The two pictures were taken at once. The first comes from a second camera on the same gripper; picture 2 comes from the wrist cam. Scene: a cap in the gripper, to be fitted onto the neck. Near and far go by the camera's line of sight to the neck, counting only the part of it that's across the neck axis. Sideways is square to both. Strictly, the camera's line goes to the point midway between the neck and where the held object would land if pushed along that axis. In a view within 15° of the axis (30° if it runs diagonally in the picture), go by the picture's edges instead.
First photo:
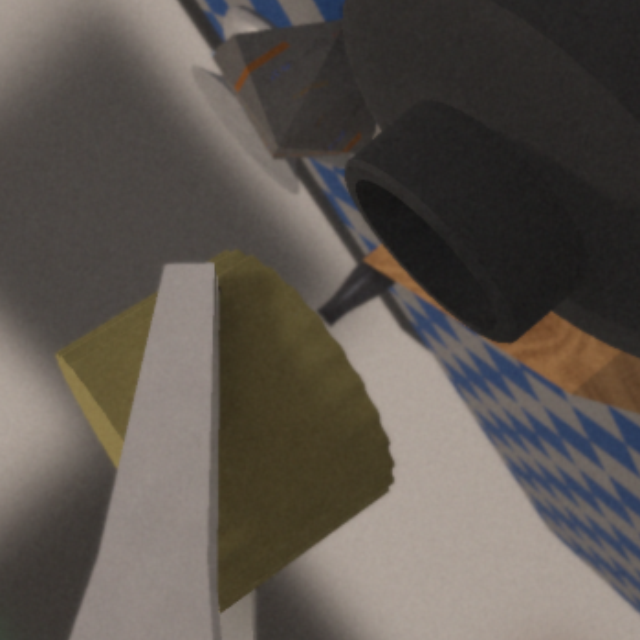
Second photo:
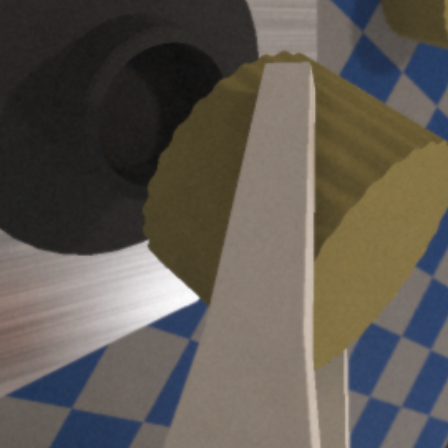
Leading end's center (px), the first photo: x=297, y=373
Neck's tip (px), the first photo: x=422, y=255
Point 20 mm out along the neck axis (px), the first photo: x=309, y=353
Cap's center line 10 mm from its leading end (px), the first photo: x=236, y=413
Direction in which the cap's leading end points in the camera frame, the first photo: [0.83, -0.51, 0.22]
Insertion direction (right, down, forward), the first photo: [0.75, -0.66, -0.05]
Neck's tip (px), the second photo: x=167, y=116
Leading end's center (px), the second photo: x=242, y=162
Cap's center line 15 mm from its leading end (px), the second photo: x=314, y=217
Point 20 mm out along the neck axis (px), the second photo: x=235, y=150
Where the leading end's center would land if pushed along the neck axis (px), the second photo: x=162, y=121
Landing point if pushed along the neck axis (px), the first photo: x=428, y=260

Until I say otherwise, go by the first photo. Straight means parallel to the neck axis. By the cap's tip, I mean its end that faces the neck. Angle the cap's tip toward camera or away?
toward

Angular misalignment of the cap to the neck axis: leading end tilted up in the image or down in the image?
Down

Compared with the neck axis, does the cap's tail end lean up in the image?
Yes

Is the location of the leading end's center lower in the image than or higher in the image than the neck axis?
Lower

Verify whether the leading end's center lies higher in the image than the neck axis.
No

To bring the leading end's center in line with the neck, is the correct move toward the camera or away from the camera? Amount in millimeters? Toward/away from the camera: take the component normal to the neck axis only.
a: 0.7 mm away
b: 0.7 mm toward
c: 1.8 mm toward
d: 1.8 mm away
a

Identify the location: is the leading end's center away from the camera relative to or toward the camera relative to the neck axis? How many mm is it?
0.7 mm toward
